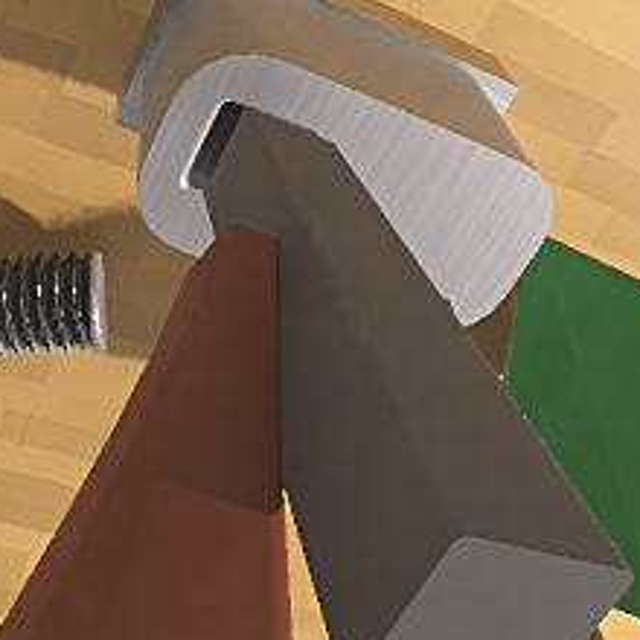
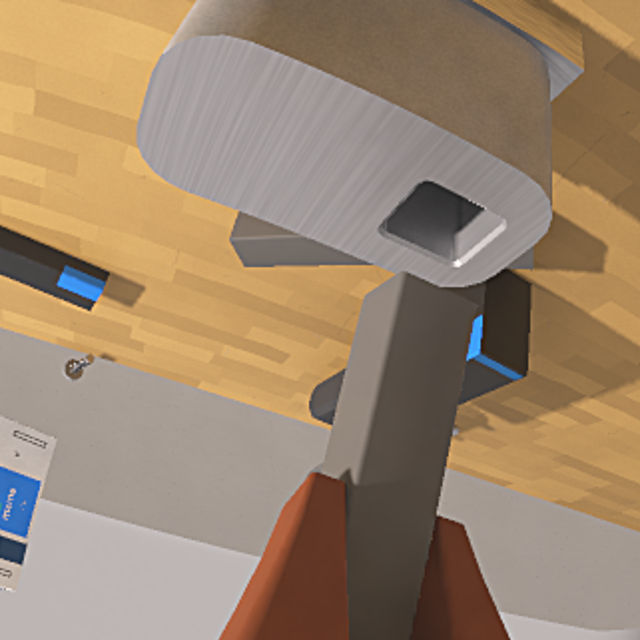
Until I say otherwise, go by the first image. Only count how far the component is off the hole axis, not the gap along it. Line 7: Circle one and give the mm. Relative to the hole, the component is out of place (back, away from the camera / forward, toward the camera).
Forward, toward the camera, 4 mm
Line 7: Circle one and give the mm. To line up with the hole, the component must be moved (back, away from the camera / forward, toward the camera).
Back, away from the camera, 4 mm
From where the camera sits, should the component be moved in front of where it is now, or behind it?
behind
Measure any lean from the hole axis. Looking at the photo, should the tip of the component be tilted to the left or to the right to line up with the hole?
To the right.
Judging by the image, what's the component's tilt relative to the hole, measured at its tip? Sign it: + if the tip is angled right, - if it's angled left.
-5.0°
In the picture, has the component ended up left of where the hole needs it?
No
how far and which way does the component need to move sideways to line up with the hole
2 mm left
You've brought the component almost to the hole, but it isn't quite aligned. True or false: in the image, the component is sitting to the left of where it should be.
False
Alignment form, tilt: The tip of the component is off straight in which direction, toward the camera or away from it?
The tip is off straight by 8.6° away from the camera.
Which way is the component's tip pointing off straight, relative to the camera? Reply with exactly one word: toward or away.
away
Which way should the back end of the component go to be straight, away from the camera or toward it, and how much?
Away from the camera, 8.6 degrees.
